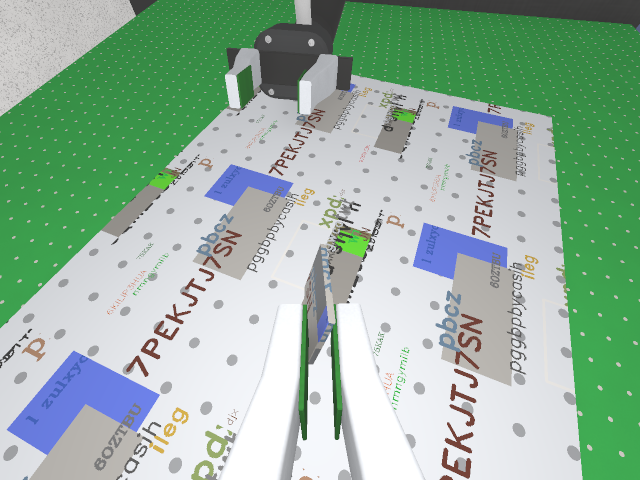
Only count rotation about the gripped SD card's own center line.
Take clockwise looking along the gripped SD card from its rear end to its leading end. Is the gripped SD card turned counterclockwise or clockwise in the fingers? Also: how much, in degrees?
Clockwise, 15.9 degrees
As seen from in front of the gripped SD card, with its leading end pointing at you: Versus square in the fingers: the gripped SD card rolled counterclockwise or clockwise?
Counterclockwise
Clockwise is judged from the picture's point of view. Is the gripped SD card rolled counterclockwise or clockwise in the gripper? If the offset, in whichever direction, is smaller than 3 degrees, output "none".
Clockwise
